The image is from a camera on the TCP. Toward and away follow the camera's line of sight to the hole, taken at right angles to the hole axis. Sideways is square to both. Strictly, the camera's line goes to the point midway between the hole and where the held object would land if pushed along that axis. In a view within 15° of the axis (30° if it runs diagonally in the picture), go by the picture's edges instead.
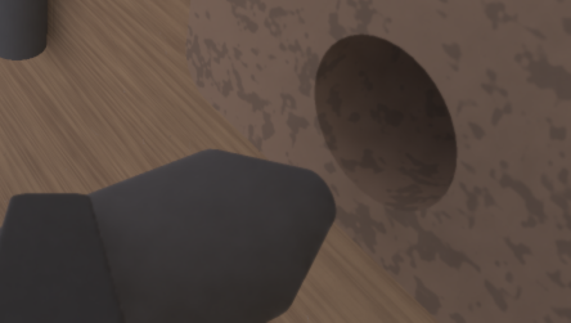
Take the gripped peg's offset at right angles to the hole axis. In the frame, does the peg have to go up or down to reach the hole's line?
It has to go up in the frame.
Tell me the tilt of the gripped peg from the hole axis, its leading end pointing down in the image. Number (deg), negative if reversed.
-1
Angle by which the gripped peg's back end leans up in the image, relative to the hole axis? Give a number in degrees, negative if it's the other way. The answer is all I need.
-1
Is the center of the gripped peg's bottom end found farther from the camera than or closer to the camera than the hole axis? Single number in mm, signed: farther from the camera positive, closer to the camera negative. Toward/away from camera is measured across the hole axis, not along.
11.3
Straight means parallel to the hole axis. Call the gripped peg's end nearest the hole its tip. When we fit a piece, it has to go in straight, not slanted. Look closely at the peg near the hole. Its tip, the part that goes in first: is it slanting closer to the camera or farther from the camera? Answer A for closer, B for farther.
B
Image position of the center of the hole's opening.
(378, 122)
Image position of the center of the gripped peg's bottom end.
(313, 197)
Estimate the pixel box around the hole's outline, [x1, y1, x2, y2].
[314, 35, 456, 211]
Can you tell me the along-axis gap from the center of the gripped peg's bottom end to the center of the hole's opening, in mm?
10.2
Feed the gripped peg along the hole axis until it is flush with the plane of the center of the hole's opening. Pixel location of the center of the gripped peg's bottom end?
(358, 179)
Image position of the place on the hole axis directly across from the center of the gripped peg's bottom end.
(331, 140)
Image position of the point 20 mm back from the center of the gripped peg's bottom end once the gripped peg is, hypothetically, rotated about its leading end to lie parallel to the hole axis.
(217, 236)
